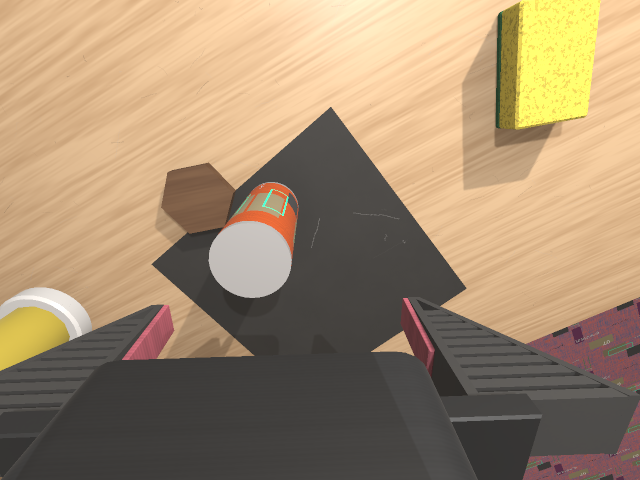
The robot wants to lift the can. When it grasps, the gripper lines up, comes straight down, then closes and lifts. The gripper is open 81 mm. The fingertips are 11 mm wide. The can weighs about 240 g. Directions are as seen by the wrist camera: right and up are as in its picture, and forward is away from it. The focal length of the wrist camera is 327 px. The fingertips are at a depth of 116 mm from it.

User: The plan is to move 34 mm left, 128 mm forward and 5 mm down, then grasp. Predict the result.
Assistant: It slips out as the fingers close.

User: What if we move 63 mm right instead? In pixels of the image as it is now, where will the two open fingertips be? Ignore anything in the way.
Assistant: (352, 317) and (578, 310)

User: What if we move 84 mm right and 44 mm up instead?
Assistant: (412, 193) and (638, 188)
